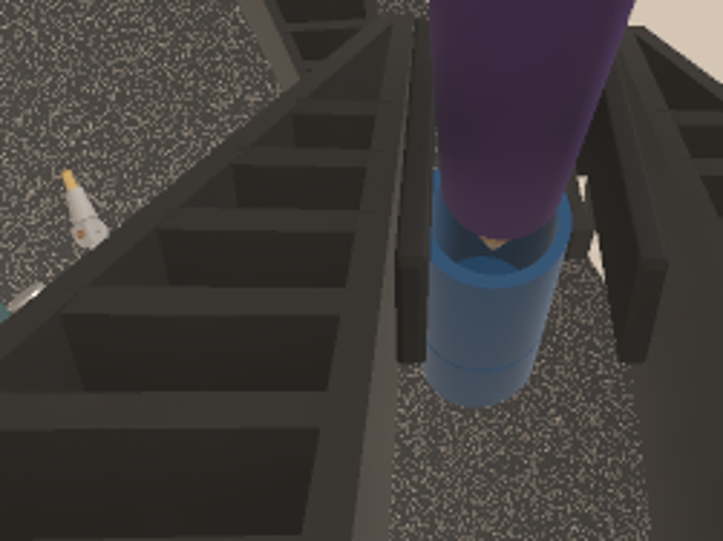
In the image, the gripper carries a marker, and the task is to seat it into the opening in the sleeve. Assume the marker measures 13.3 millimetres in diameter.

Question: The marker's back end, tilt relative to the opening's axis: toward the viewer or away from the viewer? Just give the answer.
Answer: toward

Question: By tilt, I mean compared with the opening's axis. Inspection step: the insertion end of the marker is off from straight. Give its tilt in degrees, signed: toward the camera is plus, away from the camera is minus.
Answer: -13°

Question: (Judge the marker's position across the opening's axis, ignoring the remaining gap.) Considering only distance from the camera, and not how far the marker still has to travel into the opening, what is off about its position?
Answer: It is too close to the camera

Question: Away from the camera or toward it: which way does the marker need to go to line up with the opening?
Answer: away

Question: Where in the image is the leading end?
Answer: (493, 245)

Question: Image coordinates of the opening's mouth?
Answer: (493, 215)

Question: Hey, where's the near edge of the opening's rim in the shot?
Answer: (486, 274)

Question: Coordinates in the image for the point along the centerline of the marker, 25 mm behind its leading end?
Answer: (500, 195)

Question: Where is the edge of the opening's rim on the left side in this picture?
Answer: (429, 208)

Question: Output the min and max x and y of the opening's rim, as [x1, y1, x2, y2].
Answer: [429, 161, 557, 274]

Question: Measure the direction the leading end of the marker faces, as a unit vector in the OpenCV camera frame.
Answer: [-0.09, 0.33, 0.94]

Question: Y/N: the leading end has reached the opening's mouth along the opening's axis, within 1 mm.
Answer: yes

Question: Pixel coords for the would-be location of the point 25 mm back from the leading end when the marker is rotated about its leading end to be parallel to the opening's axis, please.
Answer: (505, 149)

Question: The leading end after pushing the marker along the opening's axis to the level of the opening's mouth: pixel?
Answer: (493, 246)
